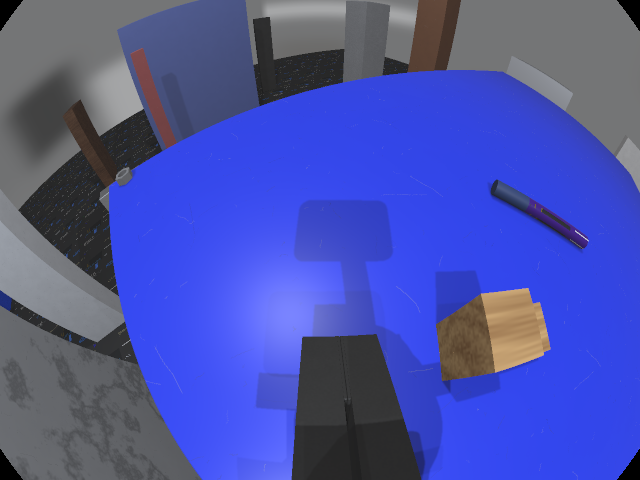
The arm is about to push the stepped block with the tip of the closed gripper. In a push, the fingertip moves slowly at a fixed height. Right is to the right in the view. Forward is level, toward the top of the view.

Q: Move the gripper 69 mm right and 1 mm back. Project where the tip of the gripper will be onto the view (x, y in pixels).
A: (479, 340)

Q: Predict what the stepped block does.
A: It slides along with almost no turn.

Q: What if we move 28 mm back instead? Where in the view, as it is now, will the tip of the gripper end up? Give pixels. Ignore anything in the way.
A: (340, 418)

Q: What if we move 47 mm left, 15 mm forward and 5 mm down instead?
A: (238, 319)

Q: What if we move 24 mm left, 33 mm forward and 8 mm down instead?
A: (287, 289)

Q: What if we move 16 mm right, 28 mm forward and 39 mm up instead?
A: (392, 248)

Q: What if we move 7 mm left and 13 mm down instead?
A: (322, 357)

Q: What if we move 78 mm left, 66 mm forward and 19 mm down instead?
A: (212, 245)

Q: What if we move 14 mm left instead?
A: (304, 354)
